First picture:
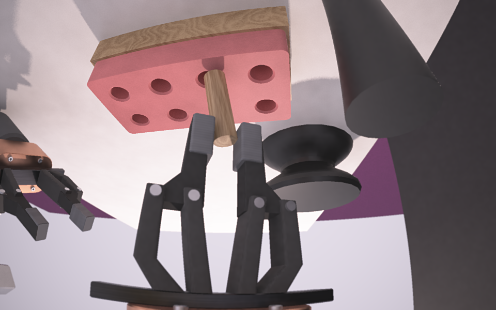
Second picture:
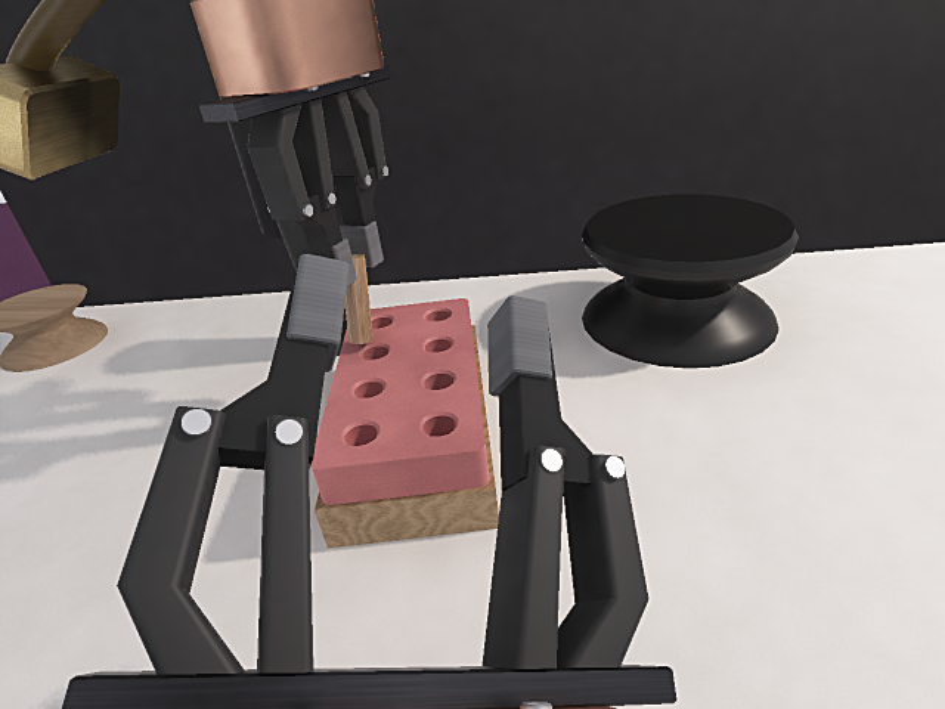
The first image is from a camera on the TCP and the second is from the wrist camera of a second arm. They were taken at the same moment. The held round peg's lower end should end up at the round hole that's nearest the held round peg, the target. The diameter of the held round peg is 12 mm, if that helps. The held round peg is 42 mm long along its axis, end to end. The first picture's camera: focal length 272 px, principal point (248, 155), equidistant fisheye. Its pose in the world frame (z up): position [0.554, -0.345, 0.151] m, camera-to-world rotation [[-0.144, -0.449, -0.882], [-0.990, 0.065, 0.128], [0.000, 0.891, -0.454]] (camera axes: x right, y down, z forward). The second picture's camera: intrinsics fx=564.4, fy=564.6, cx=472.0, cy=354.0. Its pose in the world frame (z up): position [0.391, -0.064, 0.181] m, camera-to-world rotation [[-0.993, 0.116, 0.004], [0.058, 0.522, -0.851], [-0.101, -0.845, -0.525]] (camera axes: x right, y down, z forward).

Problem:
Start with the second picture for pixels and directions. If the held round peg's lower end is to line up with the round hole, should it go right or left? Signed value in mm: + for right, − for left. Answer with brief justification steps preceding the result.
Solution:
Tip at (361, 340), round hole at (374, 351)
Gap along the axis ≈ 4.1 mm
Pushed straight in, it lands at (363, 347)
Its miss has a component of 10.5 px left
Scale that way ≈ 2.04 px/mm
Offset = 10.5 / 2.04 = 5.1 mm
Answer: 5.1
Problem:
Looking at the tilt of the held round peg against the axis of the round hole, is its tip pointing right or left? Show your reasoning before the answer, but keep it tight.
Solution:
Tip at (361, 340)
30 mm back along its center line: (354, 281)
If it were straight, that would be at (348, 285)
The difference has a component of 7.2 px right
At about 2.14 px/mm, that's 7.2 / 2.14 = 3.4 mm
Its tail end leans asin(3.4 / 30) = 7° that way, so its tip points left
Answer: left
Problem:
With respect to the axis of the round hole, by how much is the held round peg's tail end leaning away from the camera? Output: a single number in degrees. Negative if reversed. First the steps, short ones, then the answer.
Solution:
If it were straight, the held round peg would be seen about 62° from end-on
It's seen about 71° from end-on
Its tail end leans 71 - 62 = 9° away from the camera, so its tip points toward the camera
Answer: 9
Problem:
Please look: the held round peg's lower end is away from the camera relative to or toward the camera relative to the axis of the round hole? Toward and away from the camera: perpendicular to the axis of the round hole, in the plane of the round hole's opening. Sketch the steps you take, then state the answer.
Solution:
The second picture: tip at (361, 340), round hole at (374, 351)
The first picture: tip at (214, 76), round hole at (208, 80)
Let g be the gap along the axis, d the offset away from the second picture's camera, and s the offset to the right in the second picture
s ≈ -5.2 mm
In the second picture it looks 6.9 mm out along the axis: 0.87 g + 0.5 d + 0.01 s = 6.9
In the first picture it looks 3.1 mm across the axis (right is positive): 0.85 d + 0.52 s = 3.1
Solving: g = 4.1 mm, d = 6.8 mm
Answer: away
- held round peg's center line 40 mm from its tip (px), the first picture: (225, 138)
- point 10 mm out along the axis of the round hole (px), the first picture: (207, 93)
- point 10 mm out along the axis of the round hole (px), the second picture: (370, 333)
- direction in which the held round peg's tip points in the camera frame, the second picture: [0.04, 0.93, 0.36]
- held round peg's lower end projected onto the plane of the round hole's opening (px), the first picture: (215, 71)
